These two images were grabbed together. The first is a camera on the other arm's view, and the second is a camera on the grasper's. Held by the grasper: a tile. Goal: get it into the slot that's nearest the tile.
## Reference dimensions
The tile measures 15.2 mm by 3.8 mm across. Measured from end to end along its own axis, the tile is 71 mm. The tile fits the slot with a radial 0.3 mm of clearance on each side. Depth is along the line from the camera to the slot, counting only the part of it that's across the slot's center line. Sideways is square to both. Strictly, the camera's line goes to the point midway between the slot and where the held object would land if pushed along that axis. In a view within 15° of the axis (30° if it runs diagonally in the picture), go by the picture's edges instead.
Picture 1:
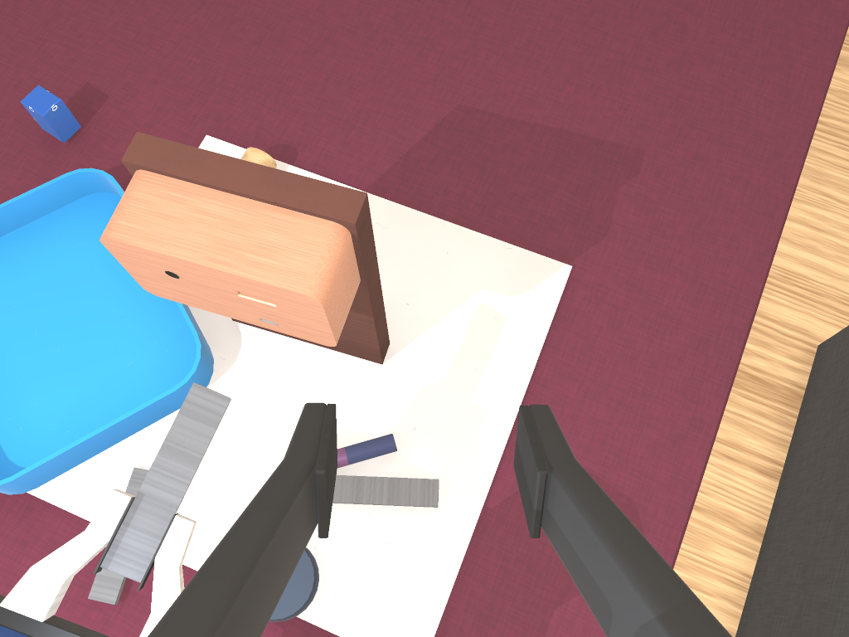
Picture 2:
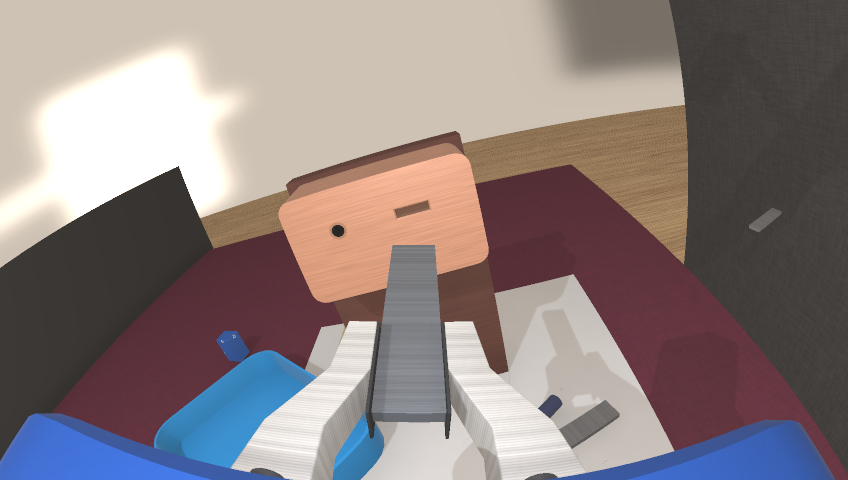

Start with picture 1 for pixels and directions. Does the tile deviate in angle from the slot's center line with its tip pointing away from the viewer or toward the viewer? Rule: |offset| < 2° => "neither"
Toward
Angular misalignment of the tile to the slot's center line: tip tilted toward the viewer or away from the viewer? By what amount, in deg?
4.8° toward
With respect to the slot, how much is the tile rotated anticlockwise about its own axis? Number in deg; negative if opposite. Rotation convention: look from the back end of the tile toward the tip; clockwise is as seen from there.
-14.8
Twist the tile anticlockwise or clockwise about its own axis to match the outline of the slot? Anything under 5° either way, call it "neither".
Anticlockwise
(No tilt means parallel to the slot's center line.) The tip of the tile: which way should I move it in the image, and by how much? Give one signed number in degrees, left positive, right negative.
3.1°
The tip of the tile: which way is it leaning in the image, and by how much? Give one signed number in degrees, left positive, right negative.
-3.1°
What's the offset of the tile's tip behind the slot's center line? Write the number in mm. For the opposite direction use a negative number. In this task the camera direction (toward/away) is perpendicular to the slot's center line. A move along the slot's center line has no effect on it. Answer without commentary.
+1.4
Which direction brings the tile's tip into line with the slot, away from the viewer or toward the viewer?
Toward
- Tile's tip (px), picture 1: (212, 390)
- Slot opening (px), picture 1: (255, 298)
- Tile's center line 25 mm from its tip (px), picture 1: (182, 451)
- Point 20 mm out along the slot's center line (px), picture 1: (236, 343)
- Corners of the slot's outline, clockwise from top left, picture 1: (235, 291), (272, 302), (274, 306), (238, 295)
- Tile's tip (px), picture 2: (413, 249)
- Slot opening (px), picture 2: (412, 210)
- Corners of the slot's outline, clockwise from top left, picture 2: (394, 210), (427, 201), (430, 209), (397, 218)
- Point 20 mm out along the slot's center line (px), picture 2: (414, 225)
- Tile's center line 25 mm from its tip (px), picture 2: (412, 289)
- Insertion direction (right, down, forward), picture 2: [-0.07, -0.40, 0.92]
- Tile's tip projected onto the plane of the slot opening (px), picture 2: (409, 212)
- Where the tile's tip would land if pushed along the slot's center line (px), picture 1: (252, 298)
